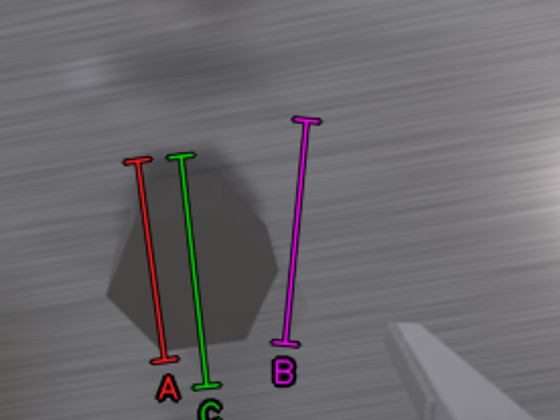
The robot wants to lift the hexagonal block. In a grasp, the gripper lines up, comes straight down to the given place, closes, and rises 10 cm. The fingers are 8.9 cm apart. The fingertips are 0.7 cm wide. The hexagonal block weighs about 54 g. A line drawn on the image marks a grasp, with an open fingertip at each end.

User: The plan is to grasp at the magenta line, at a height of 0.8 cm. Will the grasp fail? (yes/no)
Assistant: yes
